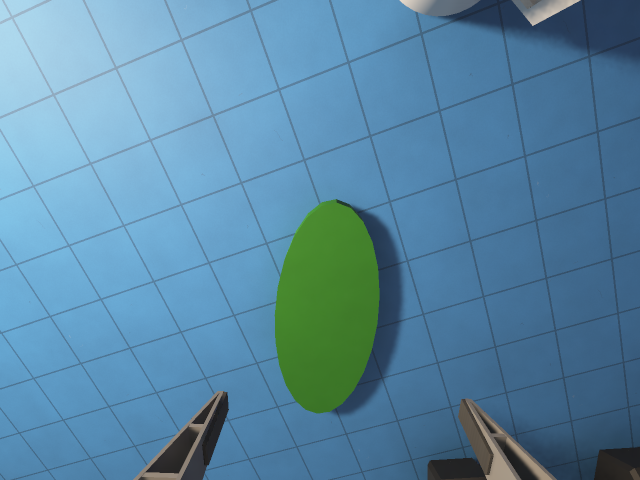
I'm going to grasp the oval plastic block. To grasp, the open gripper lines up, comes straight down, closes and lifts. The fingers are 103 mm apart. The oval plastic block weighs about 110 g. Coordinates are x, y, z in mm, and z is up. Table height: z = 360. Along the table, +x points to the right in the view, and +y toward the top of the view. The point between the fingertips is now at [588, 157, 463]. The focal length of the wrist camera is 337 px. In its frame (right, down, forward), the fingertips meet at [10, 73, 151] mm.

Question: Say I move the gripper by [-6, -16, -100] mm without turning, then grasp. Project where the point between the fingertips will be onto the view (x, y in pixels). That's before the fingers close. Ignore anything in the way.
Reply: [328, 319]

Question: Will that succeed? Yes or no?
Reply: Yes

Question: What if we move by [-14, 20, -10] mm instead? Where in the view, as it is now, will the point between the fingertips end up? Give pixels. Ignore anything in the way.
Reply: [311, 351]

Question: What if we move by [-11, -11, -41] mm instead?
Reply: [320, 365]

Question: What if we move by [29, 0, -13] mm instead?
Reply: [401, 384]

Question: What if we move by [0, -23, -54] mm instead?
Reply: [338, 368]
